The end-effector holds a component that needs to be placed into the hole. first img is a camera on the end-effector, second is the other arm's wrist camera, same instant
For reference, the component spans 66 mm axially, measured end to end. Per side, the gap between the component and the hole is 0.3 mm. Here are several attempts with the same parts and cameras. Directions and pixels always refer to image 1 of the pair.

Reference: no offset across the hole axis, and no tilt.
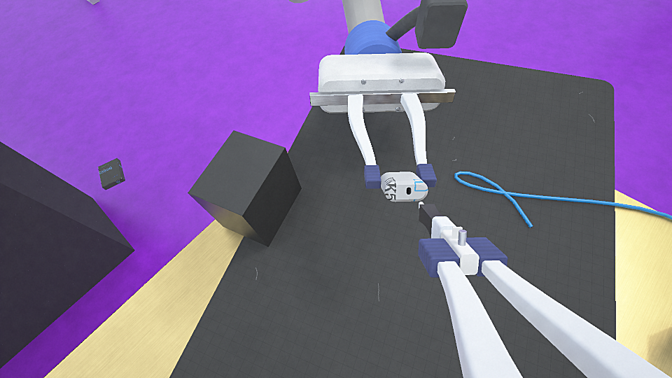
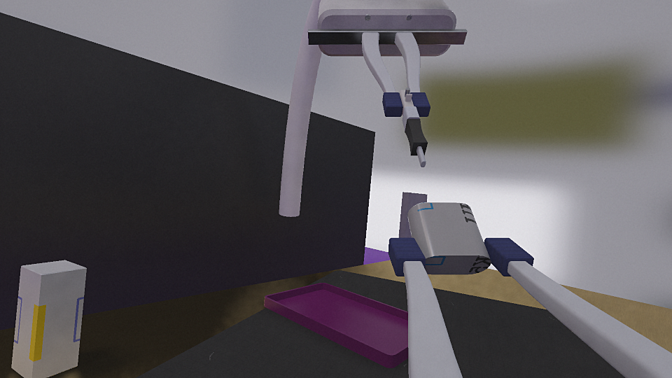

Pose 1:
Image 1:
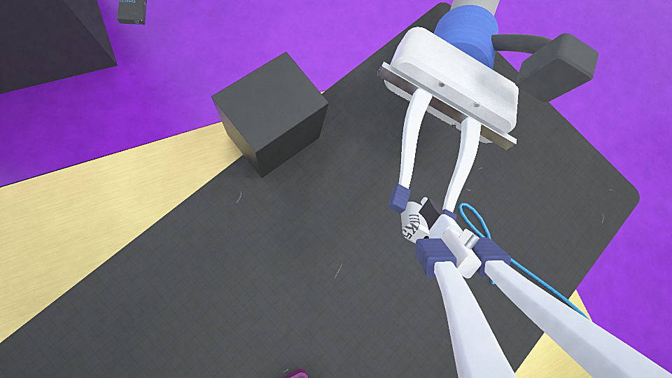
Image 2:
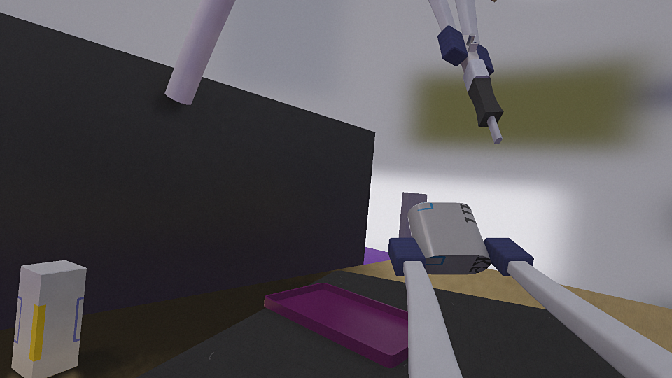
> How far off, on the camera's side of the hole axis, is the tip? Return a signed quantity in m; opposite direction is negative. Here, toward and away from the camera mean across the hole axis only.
+0.0346

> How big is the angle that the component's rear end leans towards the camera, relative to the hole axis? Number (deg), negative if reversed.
+8

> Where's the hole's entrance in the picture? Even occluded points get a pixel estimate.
(425, 238)

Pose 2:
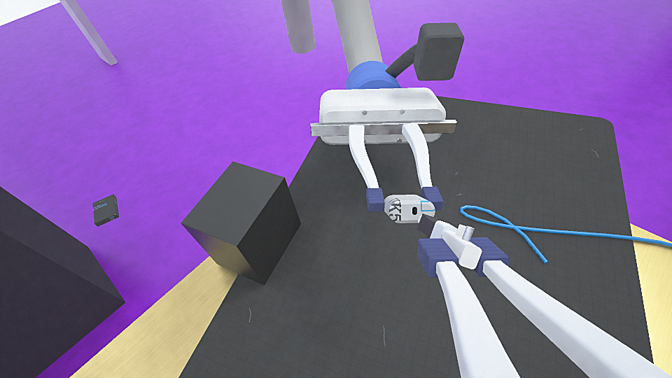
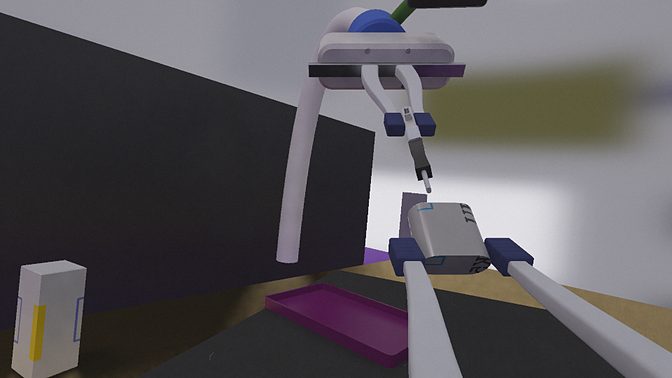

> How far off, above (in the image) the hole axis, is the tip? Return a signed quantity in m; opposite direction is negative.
-0.0023

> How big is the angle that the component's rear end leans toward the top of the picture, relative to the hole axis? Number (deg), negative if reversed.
0

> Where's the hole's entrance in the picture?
(414, 210)

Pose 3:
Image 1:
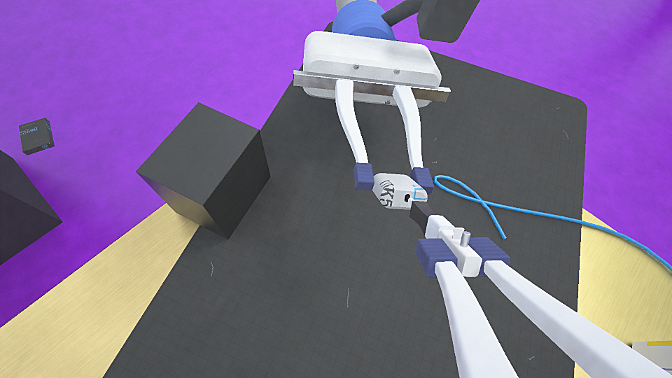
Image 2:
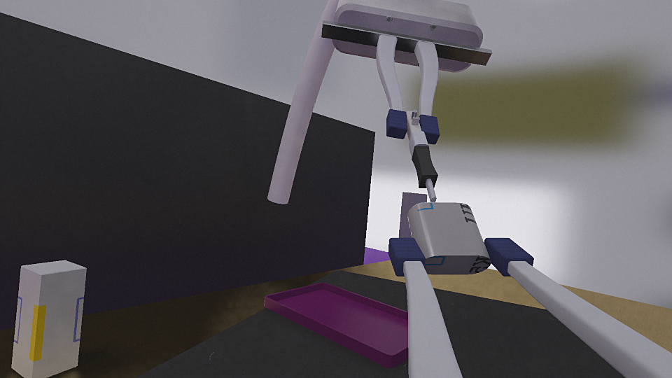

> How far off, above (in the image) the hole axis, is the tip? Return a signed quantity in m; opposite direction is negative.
-0.0001

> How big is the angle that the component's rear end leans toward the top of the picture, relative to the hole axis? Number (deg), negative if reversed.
0

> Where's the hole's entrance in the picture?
(407, 198)

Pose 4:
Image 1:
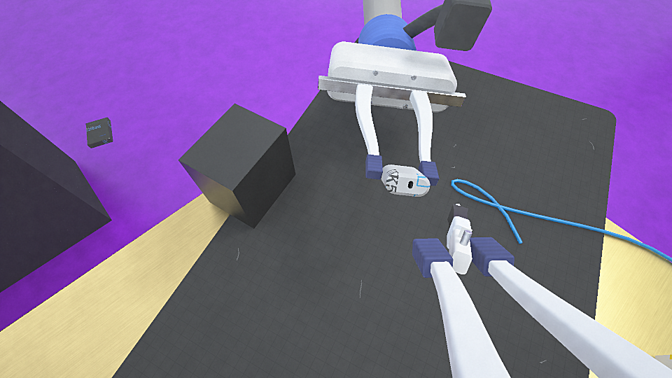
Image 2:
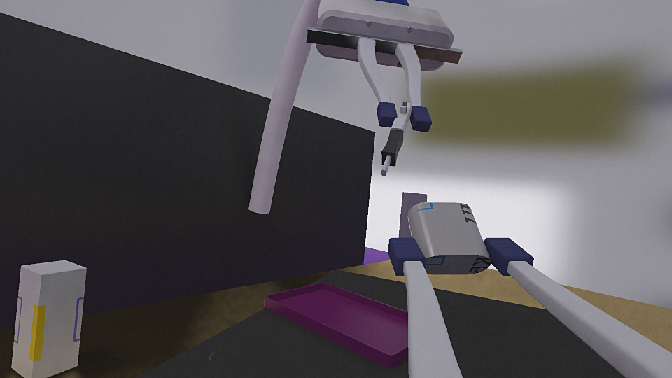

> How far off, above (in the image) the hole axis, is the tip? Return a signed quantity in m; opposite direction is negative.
-0.0056

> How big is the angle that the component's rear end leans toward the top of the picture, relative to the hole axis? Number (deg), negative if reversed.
0

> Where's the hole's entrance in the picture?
(410, 184)
